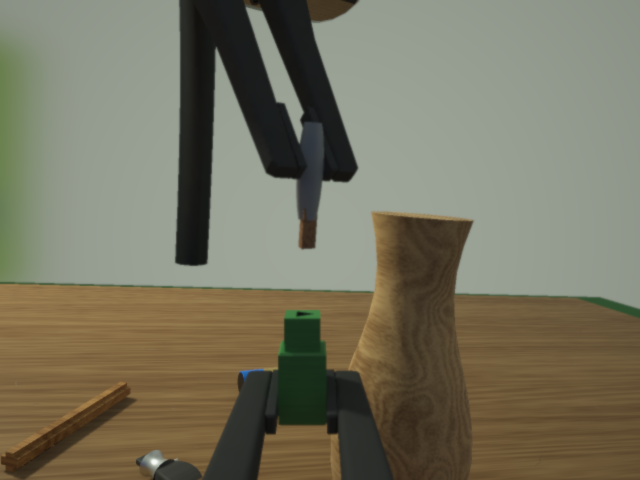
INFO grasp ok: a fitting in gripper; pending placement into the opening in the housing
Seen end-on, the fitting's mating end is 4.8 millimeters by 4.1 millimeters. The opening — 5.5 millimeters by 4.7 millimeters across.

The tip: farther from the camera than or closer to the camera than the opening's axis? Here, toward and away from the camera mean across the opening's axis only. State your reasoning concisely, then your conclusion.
Tip at (304, 248), opening at (302, 313)
Gap along the axis ≈ 16.2 mm
Pushed straight in, it lands at (305, 308)
Its miss has a component of 5.3 px farther from the camera
Scale that way ≈ 0.98 px/mm
Offset = 5.3 / 0.98 = 5.4 mm
So: farther

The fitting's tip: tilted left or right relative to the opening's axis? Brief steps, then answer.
Tip at (304, 248)
30 mm back along its center line: (312, 131)
If it were straight, that would be at (304, 131)
The difference has a component of 7.7 px right
At about 3.92 px/mm, that's 7.7 / 3.92 = 2.0 mm
Its back end leans asin(2.0 / 30) = 4° that way, so its tip points left
So: left

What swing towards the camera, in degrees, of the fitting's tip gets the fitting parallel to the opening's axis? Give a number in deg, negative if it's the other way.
1

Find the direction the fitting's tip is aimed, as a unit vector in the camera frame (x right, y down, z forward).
[-0.07, 0.99, 0.12]

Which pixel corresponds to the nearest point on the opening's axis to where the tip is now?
(302, 250)

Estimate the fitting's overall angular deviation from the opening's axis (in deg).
4
